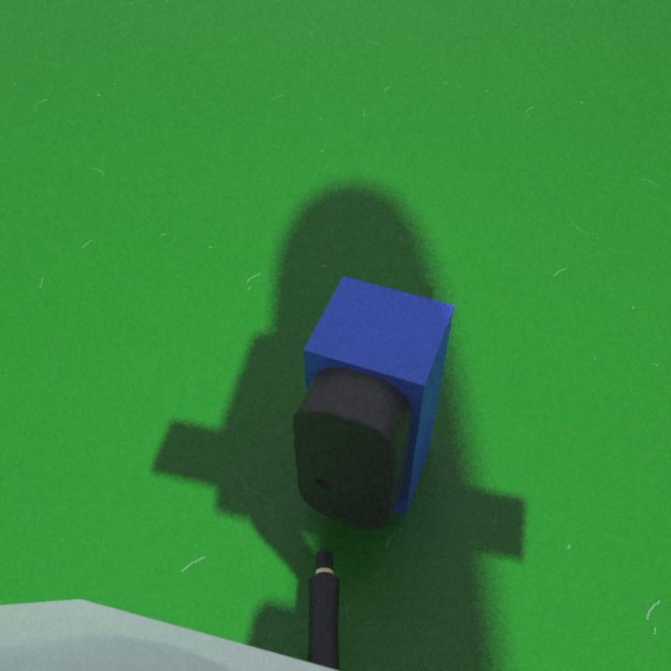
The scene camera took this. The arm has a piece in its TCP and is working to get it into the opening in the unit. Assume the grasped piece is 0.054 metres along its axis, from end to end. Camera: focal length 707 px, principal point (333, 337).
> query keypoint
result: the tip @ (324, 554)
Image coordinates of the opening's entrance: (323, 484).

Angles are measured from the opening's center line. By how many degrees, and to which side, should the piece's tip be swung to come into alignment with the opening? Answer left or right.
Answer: 20 degrees, right

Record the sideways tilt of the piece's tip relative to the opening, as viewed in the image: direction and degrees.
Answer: Left, 20°

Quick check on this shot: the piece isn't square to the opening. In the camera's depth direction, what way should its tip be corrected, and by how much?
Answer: Toward the camera, 5°

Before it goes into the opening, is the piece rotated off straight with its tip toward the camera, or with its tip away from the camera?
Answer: It's rotated with its tip away from the camera.

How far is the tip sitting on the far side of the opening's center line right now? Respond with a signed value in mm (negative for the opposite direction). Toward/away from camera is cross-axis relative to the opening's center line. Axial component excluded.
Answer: 0.5

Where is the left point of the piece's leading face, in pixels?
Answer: (316, 553)

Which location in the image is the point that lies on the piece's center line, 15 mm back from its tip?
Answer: (323, 611)

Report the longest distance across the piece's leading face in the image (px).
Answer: 17

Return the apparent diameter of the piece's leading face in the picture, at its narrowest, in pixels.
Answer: 7

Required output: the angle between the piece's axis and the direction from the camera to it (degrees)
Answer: 65

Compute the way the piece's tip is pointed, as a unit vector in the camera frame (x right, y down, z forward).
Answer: [0.01, -0.75, 0.67]

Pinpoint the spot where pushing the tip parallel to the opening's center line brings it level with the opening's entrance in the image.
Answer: (348, 496)
